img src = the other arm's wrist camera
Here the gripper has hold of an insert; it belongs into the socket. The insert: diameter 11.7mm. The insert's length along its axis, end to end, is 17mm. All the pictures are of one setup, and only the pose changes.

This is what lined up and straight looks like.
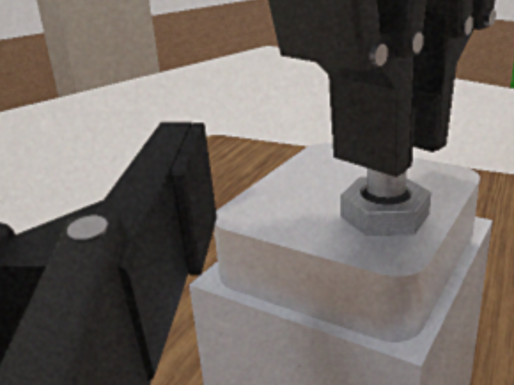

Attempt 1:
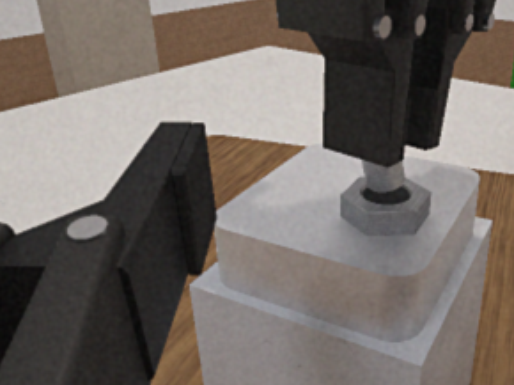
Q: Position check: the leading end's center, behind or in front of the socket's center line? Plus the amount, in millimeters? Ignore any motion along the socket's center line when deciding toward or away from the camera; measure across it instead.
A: In front, 0.7 mm
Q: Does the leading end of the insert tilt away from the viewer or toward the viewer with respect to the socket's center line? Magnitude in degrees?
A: Away, 13°
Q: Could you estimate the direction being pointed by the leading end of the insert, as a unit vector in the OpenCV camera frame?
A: [0.20, 0.78, 0.59]
